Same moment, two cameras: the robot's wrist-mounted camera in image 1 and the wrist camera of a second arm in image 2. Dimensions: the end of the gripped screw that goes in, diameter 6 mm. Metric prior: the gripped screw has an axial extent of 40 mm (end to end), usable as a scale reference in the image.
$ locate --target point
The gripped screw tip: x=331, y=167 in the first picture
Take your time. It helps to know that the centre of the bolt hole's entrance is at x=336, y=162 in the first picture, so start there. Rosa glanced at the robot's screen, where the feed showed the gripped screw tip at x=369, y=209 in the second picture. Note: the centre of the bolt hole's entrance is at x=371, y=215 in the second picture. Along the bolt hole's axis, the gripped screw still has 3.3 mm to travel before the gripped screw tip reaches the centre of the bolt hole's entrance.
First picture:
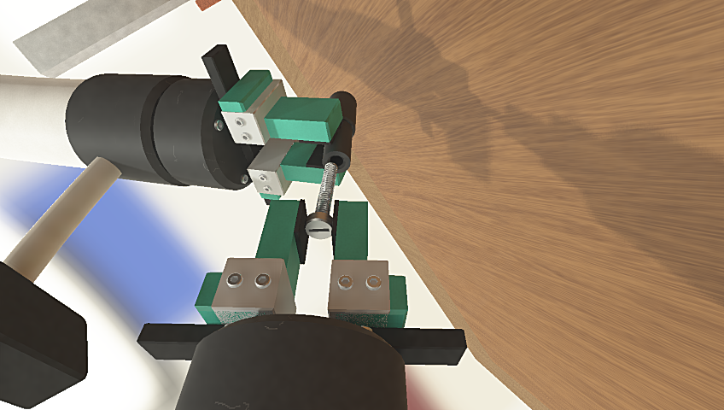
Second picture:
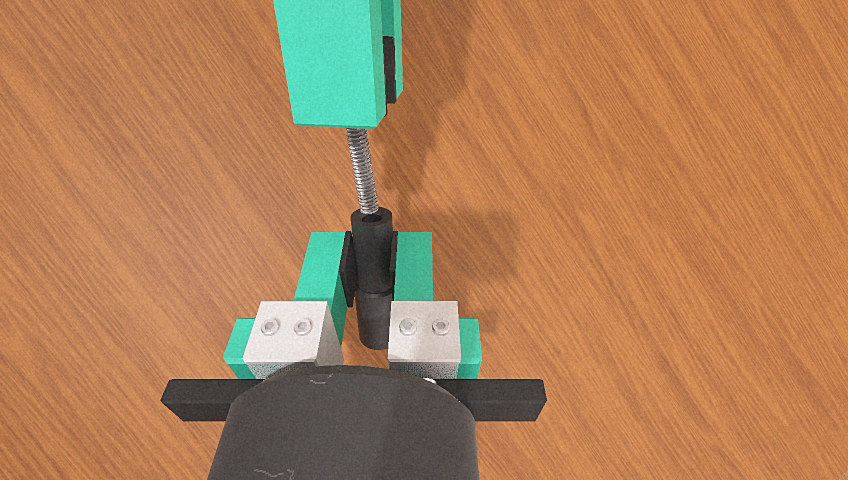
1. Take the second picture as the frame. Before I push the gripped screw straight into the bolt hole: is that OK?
Not yet. Tilt the gripped screw's back end 4.3° right, pivoting on its leading end. Move the gripped screw 2.1 mm to the far side. Then push it straight in.
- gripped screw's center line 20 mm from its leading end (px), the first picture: x=325, y=195
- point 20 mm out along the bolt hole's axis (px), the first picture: x=333, y=192
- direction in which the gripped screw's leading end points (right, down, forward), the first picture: [0.05, -0.67, 0.74]
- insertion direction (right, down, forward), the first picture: [0.02, -0.72, 0.69]
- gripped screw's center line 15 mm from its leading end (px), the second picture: x=361, y=164
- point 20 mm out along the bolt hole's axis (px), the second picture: x=366, y=155
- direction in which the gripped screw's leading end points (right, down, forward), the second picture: [0.07, 0.83, 0.56]
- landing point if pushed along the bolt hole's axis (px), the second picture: x=370, y=219
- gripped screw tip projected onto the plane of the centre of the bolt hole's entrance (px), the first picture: x=331, y=162

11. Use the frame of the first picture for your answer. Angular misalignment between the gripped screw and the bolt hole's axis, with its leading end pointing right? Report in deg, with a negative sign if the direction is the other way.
2.6
